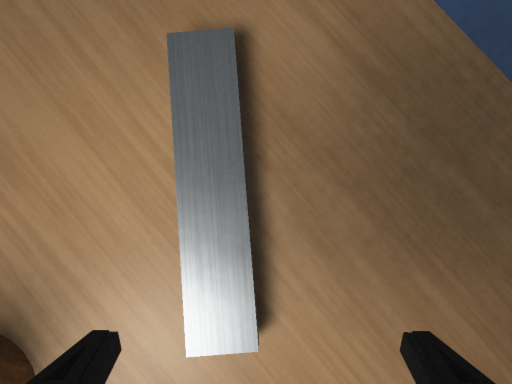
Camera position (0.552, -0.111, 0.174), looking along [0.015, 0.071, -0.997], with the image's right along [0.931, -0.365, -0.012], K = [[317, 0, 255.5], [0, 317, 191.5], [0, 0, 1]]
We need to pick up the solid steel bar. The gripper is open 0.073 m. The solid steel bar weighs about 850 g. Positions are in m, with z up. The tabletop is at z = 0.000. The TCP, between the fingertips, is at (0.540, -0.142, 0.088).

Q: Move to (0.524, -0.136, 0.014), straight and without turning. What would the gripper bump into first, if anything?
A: Nothing
